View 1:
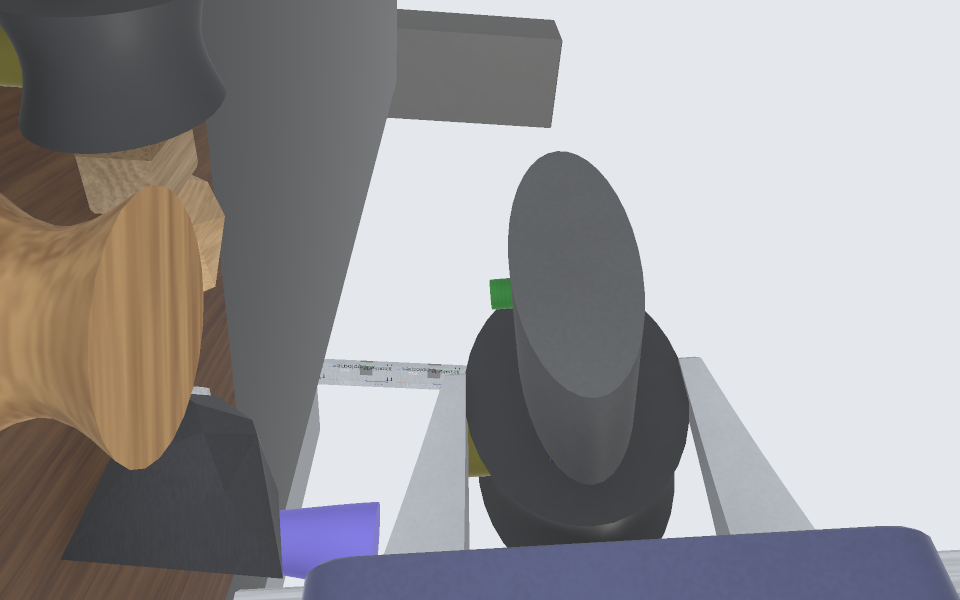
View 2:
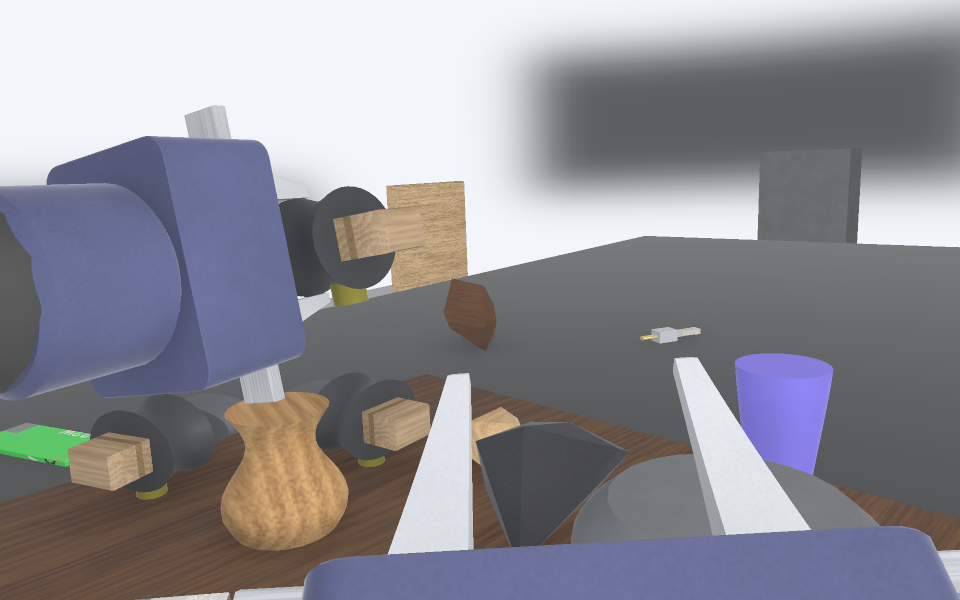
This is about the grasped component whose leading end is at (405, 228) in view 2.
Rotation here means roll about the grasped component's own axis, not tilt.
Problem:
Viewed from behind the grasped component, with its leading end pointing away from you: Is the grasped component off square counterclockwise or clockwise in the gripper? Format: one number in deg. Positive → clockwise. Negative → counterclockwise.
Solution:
0
